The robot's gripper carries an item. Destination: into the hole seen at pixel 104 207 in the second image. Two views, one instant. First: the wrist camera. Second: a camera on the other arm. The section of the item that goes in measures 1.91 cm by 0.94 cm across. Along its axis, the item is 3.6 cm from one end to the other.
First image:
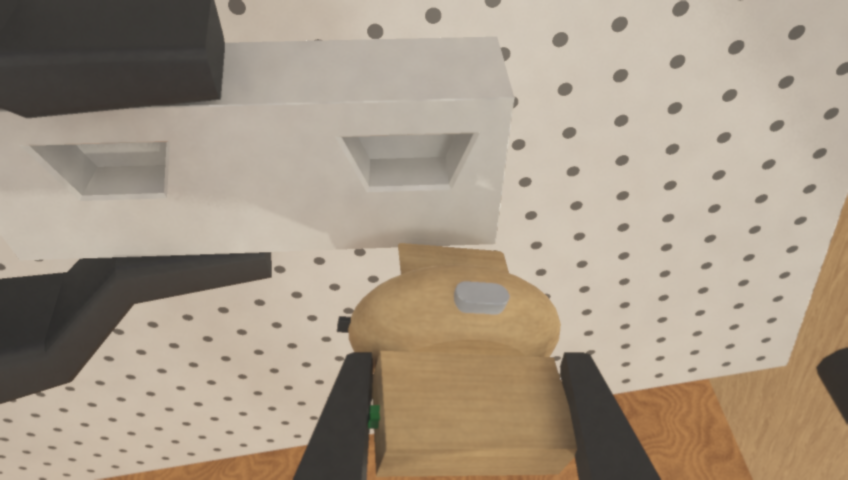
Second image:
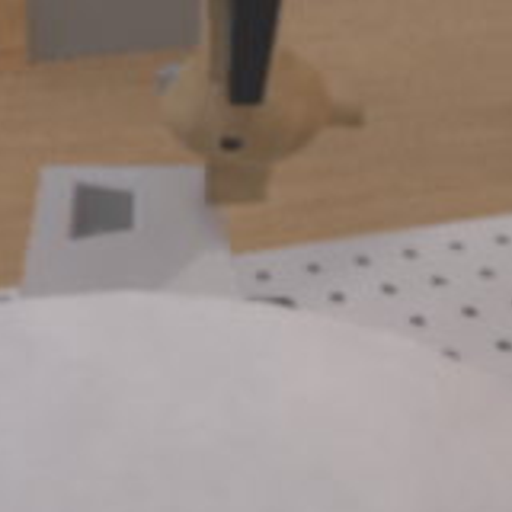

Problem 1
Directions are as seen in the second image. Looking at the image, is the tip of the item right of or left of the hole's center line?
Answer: right
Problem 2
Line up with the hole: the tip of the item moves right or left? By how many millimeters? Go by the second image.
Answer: 22.0 mm left
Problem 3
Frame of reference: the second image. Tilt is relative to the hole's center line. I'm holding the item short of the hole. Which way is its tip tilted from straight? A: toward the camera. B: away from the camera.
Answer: A
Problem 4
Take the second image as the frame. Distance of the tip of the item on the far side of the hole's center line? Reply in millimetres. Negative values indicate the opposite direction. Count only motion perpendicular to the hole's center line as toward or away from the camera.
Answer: 7.2
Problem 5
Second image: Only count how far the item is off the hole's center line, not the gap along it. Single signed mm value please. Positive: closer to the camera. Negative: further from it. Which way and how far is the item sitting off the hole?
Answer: -7.2
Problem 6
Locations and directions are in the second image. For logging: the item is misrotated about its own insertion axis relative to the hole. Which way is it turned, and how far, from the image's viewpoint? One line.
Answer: clockwise 13 degrees
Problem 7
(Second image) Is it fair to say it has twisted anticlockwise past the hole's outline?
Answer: No
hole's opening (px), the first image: (408, 163)
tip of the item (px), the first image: (444, 264)
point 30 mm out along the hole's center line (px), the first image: (415, 326)
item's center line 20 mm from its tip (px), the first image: (461, 360)
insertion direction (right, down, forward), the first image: [-0.05, -0.72, 0.69]
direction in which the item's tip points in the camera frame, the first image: [-0.10, -0.71, 0.69]
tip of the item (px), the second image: (241, 186)
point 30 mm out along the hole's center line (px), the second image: (102, 25)
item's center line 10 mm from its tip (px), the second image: (243, 129)
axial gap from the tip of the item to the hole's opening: 0.7 mm
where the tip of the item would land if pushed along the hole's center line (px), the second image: (241, 190)
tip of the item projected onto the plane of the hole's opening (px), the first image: (444, 261)
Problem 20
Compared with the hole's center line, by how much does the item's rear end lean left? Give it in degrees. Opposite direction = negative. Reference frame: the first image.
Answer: -3
